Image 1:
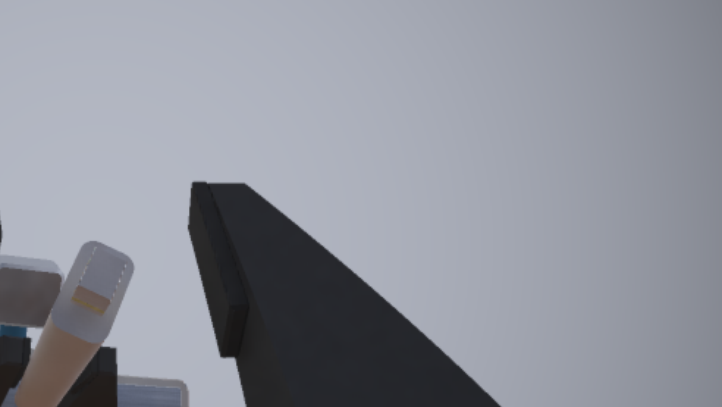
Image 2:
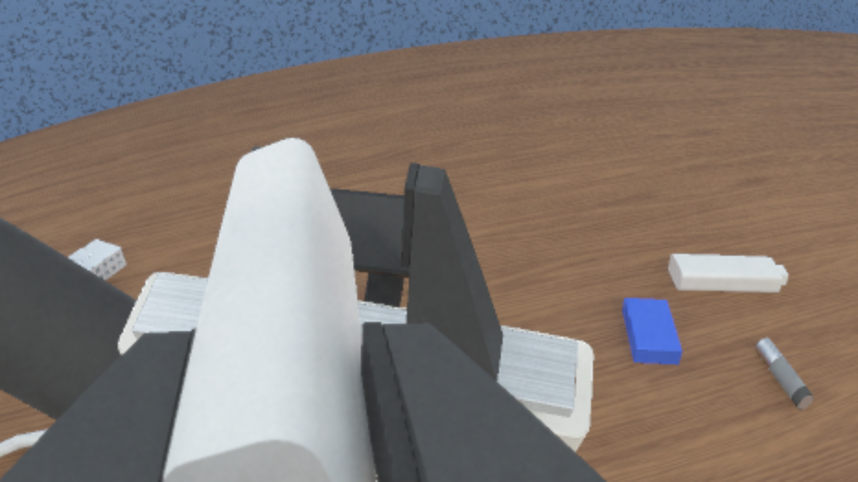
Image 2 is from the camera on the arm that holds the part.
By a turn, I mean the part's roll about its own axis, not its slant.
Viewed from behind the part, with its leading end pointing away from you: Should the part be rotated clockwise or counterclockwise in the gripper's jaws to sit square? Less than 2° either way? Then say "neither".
Clockwise
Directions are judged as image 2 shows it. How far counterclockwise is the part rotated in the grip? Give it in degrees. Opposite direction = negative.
21
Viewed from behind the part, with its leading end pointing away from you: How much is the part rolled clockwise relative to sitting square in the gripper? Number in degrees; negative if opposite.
-21
